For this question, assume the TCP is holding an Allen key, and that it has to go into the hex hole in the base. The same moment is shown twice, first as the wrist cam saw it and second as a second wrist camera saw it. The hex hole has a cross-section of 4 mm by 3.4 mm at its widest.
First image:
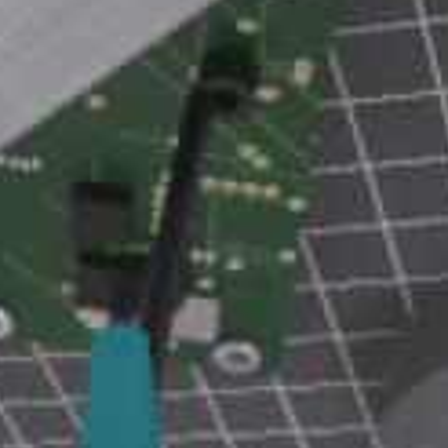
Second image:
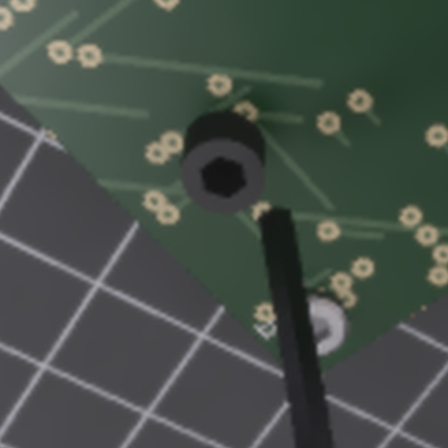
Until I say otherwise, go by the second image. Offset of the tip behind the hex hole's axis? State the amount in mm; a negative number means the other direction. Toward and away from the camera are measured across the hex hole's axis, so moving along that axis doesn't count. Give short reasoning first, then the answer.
The second image: tip at [276, 219], hex hole at [223, 177]
The first image: tip at [201, 96], hex hole at [224, 100]
Let g be the gap along the axis, d the offset away from the second image's camera, and s the offset to the right in the second image
s ≈ 4.2 mm
In the second image it looks 3.0 mm out along the axis: 0.51 g + 0.86 d - 0.02 s = 3.0
In the first image it looks 0.0 mm out along the axis: 0.72 g - 0.55 d - 0.43 s = 0.0
Solving: g = 3.6 mm, d = 1.4 mm
Answer: 1.4

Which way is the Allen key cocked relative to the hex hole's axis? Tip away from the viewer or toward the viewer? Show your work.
If it were straight, the Allen key would be seen about 32° from end-on
It's seen about 39° from end-on
Its tail end leans 39 - 32 = 7° away from the viewer, so its tip points toward the viewer
Answer: toward

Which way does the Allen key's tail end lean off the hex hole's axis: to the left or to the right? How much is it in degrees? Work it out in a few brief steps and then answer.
Tip at [276, 219]
20 mm back along its center line: [306, 395]
If it were straight, that would be at [277, 369]
The difference has a component of 30.0 px to the right
At about 13.95 px/mm, that's 30.0 / 13.95 = 2.2 mm
Its tail end leans asin(2.2 / 20) = 6° that way, so its tip points to the left
Answer: right, 6°
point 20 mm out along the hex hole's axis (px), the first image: [200, 244]
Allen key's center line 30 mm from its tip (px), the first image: [161, 290]
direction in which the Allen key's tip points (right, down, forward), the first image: [0.15, -0.66, 0.73]
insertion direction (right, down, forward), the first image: [0.16, -0.77, 0.62]
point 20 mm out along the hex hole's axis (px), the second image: [219, 322]
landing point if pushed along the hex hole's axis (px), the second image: [275, 195]
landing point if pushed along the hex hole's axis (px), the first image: [205, 72]

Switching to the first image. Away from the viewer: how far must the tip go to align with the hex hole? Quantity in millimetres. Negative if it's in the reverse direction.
3.7

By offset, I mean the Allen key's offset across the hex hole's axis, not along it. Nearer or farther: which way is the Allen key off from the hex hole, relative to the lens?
Nearer
